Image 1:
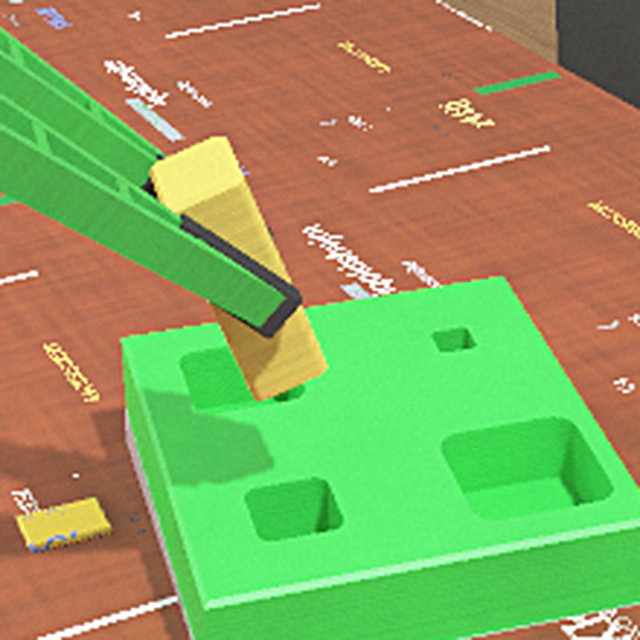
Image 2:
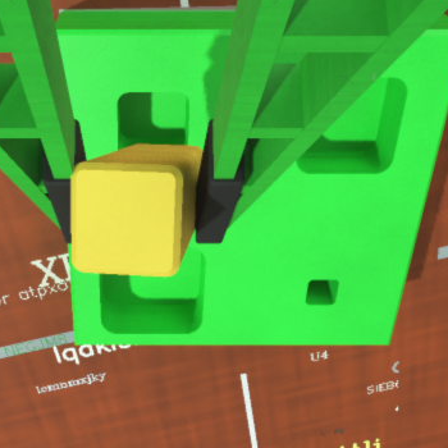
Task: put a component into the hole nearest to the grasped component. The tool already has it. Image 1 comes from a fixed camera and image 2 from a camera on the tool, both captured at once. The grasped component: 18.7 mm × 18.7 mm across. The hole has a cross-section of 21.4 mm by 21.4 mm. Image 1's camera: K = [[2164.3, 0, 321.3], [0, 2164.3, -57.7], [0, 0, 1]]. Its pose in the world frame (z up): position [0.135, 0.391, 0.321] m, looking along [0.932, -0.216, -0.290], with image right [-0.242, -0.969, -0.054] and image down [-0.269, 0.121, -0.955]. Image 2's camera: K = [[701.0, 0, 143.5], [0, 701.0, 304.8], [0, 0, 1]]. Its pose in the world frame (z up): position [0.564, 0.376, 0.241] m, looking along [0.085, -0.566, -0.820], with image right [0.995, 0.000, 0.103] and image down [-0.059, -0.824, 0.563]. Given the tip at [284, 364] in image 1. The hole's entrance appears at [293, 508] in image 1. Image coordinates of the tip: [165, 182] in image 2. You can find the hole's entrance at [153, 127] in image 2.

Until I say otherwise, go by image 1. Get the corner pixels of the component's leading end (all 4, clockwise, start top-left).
[243, 356], [306, 328], [325, 372], [260, 402]
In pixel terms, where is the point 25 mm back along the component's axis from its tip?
[250, 291]
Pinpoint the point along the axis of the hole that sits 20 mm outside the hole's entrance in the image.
[290, 439]
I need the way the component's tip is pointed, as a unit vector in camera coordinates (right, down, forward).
[0.30, 0.78, 0.55]
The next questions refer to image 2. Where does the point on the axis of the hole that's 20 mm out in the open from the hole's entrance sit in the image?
[153, 153]
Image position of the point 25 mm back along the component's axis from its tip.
[153, 194]
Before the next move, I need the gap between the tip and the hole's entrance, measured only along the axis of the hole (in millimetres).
39.5 mm
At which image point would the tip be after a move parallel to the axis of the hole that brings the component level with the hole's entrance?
[162, 126]
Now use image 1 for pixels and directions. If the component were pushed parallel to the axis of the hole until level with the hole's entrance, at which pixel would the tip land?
[289, 502]
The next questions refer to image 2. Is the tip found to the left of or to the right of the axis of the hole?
right
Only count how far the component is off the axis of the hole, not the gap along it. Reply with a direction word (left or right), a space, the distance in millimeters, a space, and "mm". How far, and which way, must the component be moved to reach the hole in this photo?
left 2.8 mm
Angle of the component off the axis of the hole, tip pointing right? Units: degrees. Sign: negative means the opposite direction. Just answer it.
7
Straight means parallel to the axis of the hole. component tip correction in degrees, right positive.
-7
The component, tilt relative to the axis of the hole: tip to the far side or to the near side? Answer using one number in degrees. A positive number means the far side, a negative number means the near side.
19
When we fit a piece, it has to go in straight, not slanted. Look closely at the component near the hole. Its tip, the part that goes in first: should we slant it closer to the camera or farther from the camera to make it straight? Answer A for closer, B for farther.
A
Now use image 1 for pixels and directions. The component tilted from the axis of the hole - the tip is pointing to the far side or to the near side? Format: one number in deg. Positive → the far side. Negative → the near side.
12
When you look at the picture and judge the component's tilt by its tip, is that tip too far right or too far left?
The tip is too far right.
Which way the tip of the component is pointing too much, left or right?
It points too much to the right.
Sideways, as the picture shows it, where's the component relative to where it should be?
Too far left
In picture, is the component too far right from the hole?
No
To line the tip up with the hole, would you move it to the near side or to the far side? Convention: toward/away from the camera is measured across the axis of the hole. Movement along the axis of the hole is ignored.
near side
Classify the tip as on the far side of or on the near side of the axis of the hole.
far side
